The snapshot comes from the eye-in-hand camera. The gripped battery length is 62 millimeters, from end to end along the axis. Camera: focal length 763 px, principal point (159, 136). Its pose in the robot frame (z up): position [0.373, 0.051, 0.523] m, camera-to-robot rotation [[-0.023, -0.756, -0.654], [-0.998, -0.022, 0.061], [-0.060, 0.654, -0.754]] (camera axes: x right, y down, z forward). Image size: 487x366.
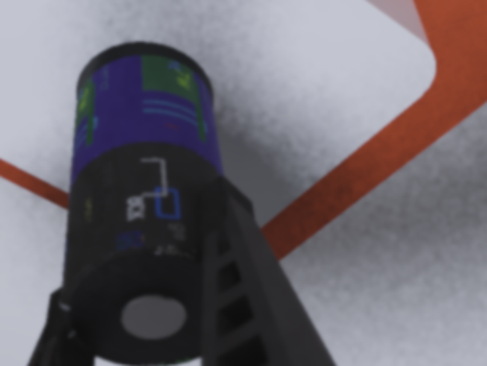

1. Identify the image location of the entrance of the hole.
(144, 99)
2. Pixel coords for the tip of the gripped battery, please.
(144, 113)
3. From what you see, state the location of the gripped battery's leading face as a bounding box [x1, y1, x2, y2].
[75, 54, 212, 165]
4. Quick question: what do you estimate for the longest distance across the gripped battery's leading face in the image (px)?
137
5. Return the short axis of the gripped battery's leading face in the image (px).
111
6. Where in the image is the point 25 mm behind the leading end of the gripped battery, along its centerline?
(147, 180)
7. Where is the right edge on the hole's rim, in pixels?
(213, 107)
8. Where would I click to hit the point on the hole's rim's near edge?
(151, 41)
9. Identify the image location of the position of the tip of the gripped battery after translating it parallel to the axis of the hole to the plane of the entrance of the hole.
(145, 100)
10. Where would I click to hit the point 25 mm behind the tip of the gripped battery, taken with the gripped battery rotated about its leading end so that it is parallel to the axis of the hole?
(135, 186)
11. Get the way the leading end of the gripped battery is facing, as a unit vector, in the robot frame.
[-0.06, 0.10, -0.99]
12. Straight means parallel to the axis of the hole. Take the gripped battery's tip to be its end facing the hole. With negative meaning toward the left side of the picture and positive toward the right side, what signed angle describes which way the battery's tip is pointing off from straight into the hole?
-5°
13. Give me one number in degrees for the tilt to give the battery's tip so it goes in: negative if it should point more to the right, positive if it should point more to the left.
-5°
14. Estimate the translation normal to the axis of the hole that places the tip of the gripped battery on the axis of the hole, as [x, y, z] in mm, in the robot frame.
[0.3, 0.3, 0.0]
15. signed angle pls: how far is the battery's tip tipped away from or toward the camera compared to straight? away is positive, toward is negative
+4°
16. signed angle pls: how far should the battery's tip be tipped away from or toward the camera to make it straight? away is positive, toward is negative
-4°
